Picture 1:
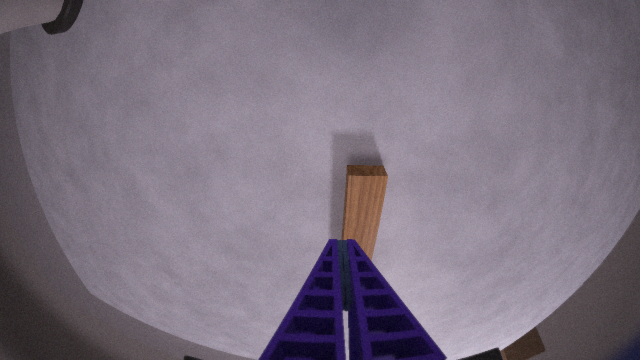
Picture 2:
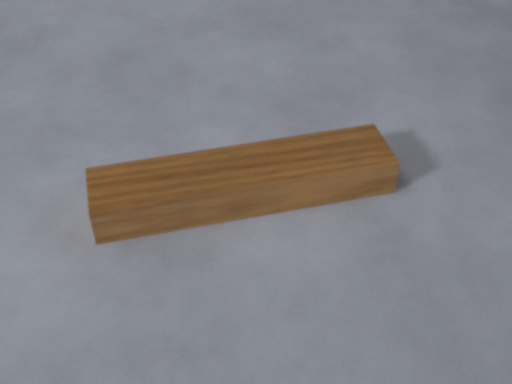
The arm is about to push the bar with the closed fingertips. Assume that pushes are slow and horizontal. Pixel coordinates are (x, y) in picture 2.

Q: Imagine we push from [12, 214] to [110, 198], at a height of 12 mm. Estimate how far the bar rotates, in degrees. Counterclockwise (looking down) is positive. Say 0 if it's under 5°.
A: 0
